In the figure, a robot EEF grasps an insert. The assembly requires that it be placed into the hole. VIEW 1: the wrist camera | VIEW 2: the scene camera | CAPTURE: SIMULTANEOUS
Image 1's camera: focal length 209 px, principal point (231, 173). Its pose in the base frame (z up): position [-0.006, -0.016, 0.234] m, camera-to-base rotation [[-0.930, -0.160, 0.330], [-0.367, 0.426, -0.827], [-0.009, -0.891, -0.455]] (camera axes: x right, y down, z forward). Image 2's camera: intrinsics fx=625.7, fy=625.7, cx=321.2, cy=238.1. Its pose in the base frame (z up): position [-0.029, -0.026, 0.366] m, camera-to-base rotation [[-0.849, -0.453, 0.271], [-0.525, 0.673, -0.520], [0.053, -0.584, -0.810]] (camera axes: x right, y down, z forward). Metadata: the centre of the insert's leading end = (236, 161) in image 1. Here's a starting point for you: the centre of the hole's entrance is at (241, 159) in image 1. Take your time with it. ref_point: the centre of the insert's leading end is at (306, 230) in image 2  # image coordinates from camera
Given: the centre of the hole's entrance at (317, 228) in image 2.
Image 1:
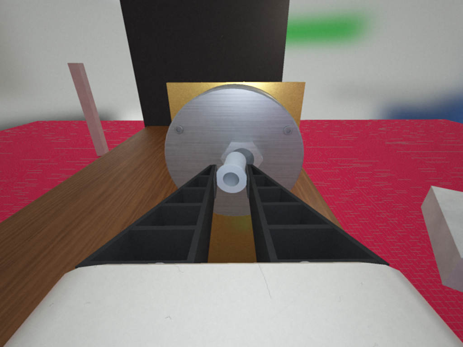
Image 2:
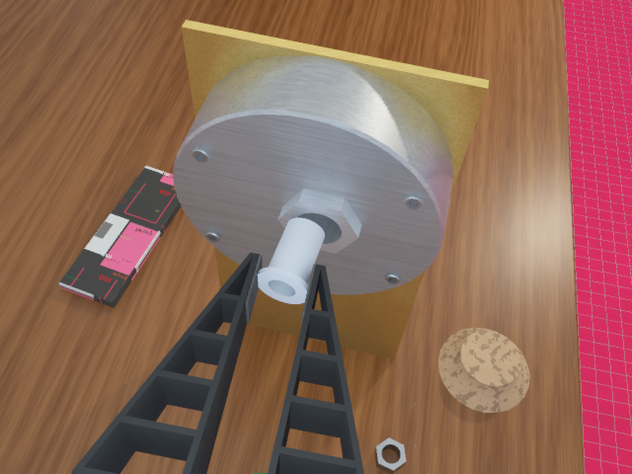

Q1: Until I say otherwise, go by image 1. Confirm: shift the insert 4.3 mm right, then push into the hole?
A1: Not yet. Tilt the insert's back end 4° right and 2° to the near side, pivoting on its tip. Then make that move, and guide it straight in.

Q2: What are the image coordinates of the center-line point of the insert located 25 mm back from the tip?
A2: (231, 177)

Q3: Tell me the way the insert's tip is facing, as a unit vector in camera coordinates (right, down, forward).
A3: [0.14, -0.48, 0.86]

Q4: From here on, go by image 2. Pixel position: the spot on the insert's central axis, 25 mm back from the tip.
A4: (284, 283)

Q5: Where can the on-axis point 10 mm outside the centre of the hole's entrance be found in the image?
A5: (311, 249)

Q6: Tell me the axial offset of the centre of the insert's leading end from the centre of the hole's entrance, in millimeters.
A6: 1.8 mm

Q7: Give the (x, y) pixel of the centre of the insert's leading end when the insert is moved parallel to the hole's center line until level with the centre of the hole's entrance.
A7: (307, 226)

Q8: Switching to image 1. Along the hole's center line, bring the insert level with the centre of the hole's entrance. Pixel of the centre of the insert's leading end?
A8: (236, 160)

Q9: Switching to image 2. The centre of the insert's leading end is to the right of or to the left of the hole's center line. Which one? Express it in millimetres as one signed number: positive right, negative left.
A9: -4.2

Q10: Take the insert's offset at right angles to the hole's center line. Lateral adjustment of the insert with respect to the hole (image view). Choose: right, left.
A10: Right
